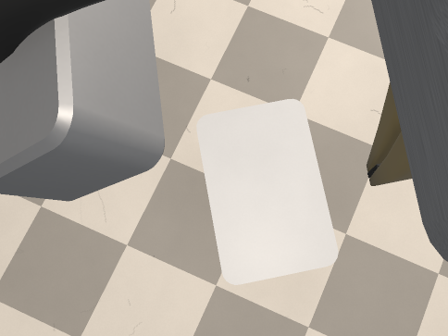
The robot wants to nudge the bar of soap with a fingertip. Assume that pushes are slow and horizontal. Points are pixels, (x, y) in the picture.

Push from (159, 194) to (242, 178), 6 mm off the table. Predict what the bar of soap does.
It slides, and turns clockwise by about 10° (seen from above).
